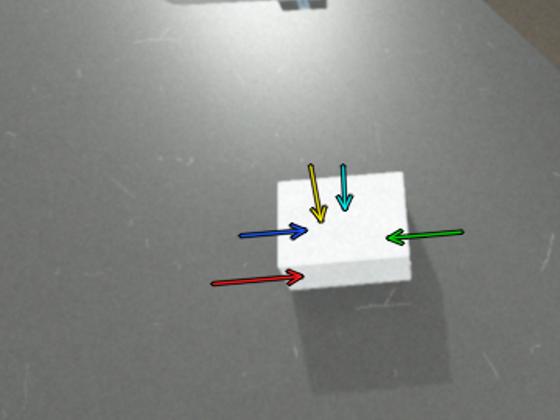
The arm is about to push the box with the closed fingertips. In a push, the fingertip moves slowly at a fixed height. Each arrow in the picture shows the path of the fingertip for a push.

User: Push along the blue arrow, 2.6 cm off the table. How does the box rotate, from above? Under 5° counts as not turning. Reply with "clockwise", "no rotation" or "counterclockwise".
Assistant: no rotation
